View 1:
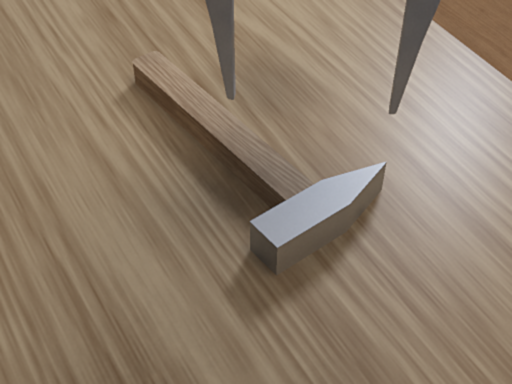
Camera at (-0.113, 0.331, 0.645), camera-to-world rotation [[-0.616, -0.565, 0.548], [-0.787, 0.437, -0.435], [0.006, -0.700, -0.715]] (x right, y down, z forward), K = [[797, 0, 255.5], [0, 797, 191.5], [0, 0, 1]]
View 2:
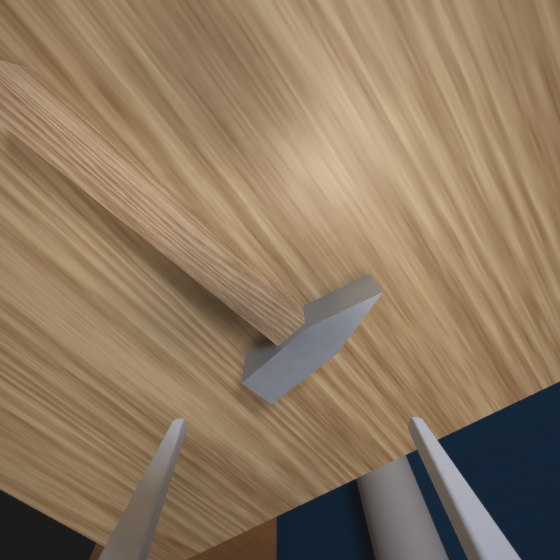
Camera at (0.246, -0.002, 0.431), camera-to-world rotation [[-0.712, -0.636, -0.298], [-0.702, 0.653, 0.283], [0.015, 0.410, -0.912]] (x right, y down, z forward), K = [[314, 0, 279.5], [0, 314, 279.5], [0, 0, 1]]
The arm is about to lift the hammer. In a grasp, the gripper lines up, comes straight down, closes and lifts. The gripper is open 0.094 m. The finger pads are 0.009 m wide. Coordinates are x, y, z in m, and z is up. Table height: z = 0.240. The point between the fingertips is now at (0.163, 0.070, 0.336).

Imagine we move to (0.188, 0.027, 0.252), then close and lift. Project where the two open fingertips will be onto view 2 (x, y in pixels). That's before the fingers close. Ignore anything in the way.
(232, 249) and (389, 250)

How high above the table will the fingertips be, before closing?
0.012 m

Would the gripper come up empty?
Yes
